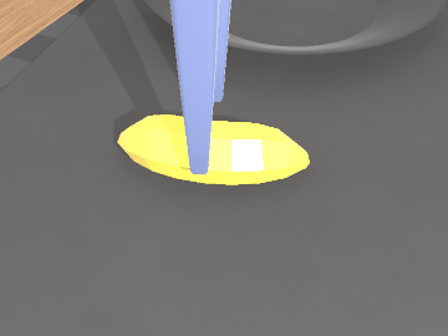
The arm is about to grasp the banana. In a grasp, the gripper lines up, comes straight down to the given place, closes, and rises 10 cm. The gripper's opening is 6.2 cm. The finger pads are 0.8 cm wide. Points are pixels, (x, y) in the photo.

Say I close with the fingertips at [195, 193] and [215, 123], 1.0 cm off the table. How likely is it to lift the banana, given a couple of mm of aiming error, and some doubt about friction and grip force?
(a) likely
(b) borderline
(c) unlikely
a
